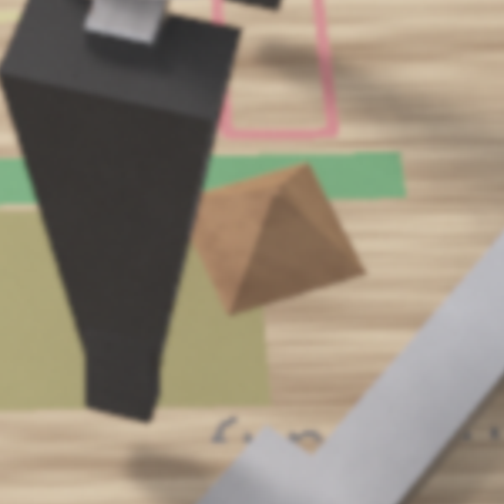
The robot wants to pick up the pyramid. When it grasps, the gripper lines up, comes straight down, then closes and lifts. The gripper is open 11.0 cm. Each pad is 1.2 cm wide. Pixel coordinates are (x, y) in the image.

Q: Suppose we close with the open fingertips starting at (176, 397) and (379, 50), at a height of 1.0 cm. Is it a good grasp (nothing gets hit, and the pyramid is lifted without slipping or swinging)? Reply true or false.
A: false
